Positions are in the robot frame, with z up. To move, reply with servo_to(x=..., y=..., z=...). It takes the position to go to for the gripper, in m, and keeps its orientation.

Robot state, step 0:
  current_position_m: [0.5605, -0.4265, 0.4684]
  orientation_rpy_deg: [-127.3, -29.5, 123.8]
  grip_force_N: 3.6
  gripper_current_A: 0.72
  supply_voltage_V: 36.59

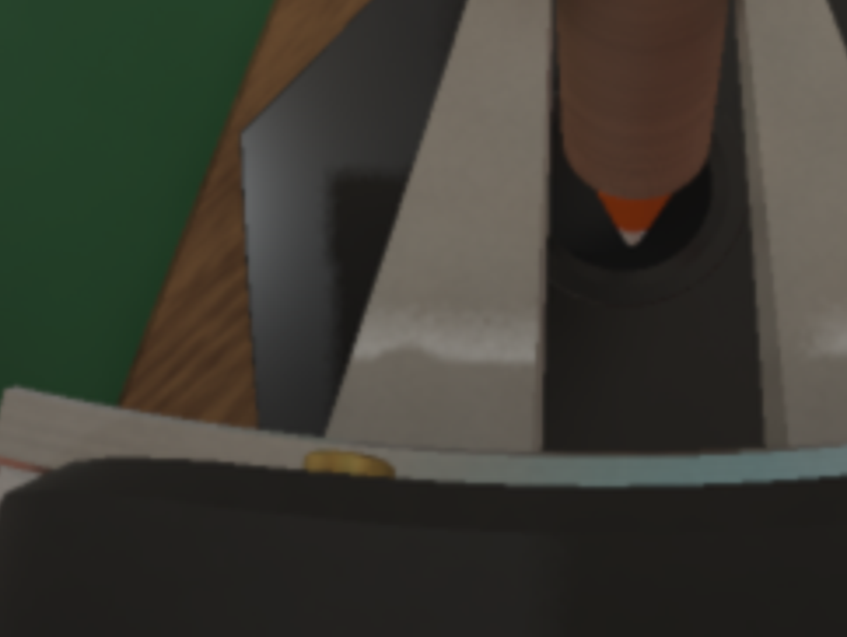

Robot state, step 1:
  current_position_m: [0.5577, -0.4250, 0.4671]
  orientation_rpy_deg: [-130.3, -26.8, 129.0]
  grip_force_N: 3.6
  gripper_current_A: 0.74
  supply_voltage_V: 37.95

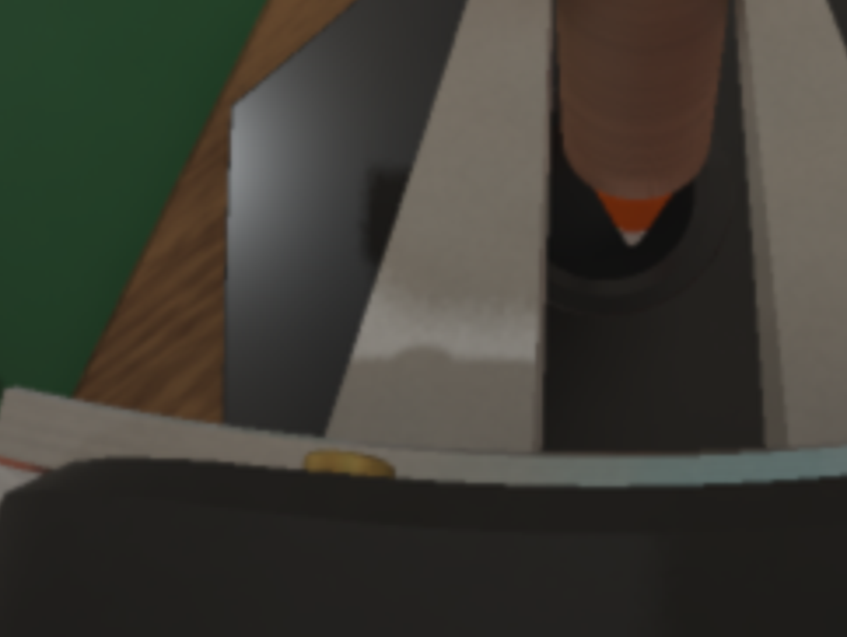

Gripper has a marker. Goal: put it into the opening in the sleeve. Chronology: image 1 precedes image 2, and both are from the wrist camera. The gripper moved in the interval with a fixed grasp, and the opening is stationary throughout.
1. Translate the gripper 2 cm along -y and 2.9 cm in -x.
servo_to(x=0.5287, y=-0.4450, z=0.4671)
